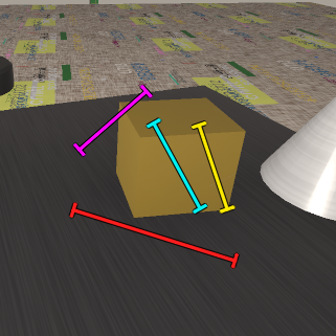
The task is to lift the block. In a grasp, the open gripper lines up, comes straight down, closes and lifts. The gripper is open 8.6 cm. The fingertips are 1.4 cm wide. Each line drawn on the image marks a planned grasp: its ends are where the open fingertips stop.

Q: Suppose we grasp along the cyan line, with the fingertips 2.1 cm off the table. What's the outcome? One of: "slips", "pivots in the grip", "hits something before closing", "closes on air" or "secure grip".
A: secure grip
